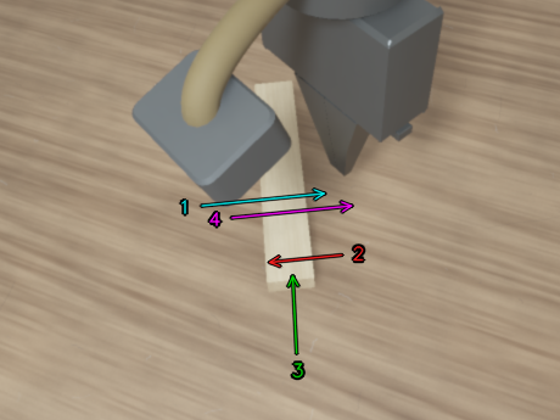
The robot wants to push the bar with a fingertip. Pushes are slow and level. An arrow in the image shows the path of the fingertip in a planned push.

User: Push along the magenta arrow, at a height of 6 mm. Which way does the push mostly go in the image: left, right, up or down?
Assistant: right

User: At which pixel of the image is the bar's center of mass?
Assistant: [281, 176]

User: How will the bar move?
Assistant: It slides, and turns counterclockwise by about 40° (seen from above).
